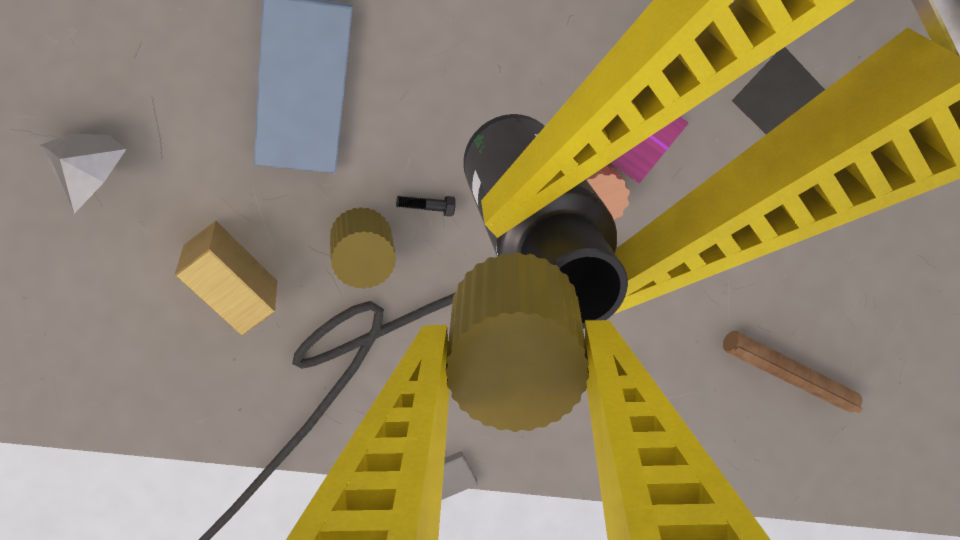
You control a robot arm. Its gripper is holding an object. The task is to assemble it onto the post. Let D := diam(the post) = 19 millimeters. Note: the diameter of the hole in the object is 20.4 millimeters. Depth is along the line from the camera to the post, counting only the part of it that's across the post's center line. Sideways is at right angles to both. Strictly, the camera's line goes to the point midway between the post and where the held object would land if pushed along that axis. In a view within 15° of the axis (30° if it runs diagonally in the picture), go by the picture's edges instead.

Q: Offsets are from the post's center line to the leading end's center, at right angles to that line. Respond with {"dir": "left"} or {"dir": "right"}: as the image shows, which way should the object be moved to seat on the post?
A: {"dir": "right"}
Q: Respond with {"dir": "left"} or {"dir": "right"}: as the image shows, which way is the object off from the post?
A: {"dir": "left"}
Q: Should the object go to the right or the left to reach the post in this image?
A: The right
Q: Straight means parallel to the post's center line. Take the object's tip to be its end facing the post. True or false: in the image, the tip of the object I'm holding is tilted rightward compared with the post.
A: True
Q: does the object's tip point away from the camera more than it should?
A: yes
